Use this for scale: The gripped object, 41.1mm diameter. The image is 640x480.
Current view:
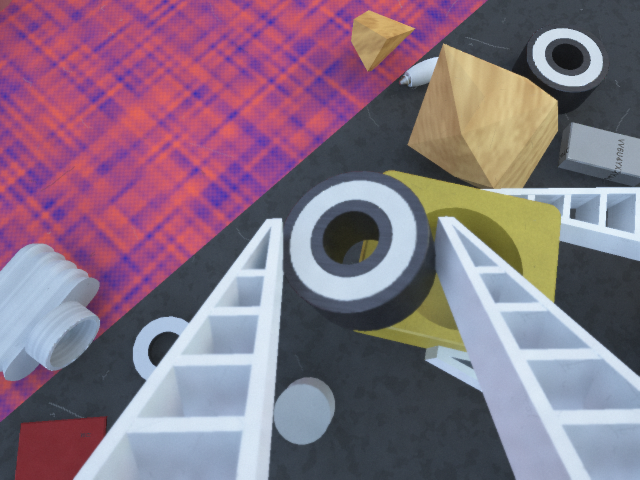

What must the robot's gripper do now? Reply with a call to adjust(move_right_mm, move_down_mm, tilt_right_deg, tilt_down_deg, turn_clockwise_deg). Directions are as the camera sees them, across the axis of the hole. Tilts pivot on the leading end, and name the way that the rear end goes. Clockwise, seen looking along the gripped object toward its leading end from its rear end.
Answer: adjust(31.6, -2.3, 19, 7, 0)
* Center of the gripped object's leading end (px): (367, 263)
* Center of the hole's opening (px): (459, 266)
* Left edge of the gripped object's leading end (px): (303, 271)
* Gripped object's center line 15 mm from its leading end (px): (354, 244)
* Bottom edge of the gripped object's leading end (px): (367, 331)
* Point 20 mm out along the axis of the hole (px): (479, 249)
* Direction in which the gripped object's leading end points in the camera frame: [0.31, 0.40, 0.86]
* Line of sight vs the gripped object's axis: 25°
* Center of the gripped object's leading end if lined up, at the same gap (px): (471, 256)
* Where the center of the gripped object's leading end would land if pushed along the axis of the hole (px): (363, 273)
